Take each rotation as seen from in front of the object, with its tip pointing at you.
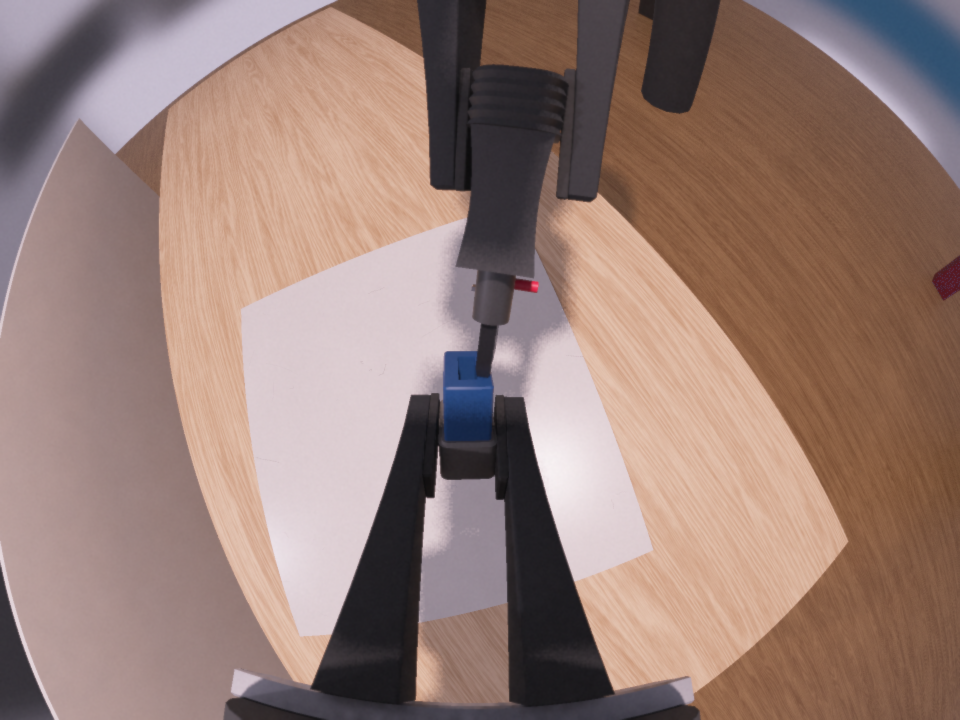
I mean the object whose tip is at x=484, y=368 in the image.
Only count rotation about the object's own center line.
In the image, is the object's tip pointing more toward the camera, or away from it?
away
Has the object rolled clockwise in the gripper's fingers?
yes
